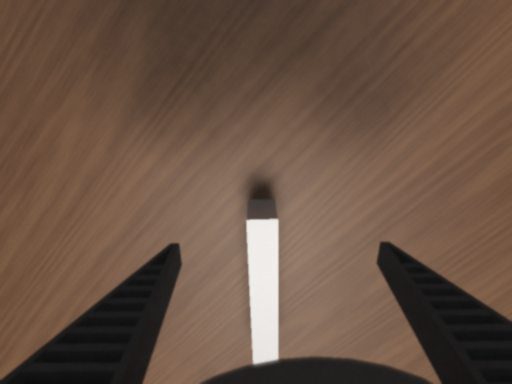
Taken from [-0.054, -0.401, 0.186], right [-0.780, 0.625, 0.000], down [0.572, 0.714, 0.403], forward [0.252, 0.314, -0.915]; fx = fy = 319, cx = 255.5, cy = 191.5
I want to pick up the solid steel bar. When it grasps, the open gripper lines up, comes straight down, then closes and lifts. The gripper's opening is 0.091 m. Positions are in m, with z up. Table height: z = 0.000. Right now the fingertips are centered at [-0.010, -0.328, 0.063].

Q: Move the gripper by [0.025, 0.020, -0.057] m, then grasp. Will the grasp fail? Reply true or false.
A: false

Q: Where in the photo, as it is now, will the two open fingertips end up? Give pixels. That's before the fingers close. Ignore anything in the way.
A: [192, 244] and [329, 243]
